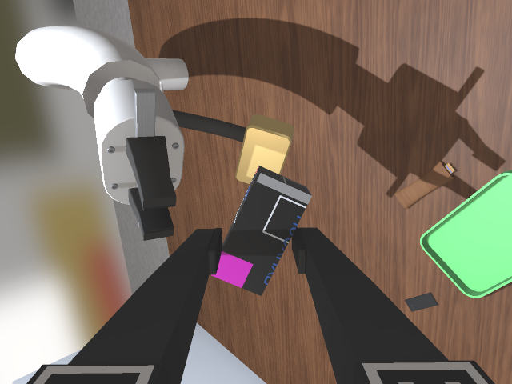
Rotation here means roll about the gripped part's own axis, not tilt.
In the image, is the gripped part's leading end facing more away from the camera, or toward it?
away
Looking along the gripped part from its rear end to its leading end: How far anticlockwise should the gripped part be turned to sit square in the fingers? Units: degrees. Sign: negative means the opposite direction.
25
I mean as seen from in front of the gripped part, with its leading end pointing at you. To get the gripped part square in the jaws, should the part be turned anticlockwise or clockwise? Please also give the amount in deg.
25° clockwise
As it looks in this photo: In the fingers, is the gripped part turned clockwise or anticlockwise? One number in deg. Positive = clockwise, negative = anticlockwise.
25
